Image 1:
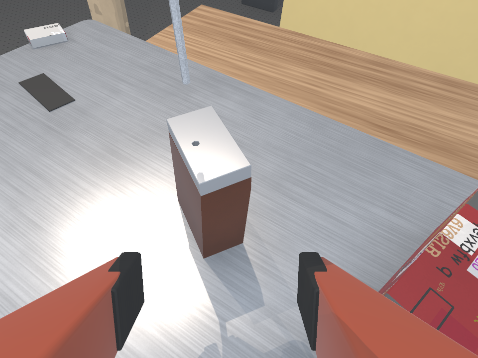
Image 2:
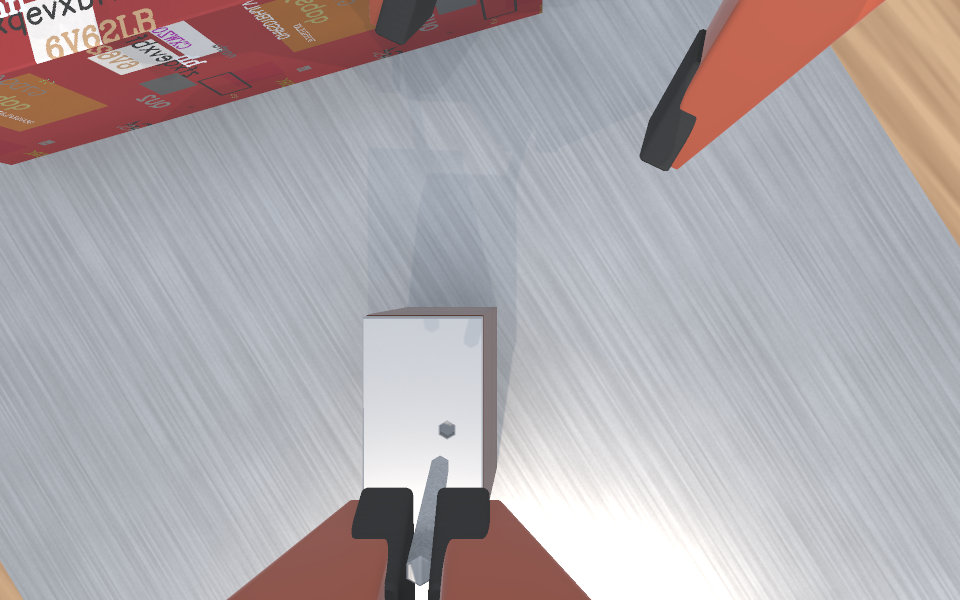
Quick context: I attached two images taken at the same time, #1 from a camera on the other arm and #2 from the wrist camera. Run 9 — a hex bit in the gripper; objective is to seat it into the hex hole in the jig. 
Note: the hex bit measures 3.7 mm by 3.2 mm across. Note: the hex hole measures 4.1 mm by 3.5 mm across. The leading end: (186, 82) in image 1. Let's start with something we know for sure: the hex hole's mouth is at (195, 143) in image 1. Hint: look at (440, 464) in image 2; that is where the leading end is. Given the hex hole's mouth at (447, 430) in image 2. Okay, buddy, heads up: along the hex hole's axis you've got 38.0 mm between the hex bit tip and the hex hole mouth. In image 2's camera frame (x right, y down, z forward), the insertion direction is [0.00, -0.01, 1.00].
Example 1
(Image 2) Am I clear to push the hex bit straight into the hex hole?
Yes. It's lined up and straight, so slide it straight in.
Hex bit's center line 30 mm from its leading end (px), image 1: (175, 13)
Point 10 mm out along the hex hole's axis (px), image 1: (193, 129)
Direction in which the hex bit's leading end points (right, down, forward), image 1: [0.00, 0.62, 0.79]
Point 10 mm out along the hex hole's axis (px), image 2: (445, 437)
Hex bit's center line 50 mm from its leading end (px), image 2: (424, 547)
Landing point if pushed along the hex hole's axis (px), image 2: (446, 430)
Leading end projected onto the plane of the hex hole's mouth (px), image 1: (195, 143)
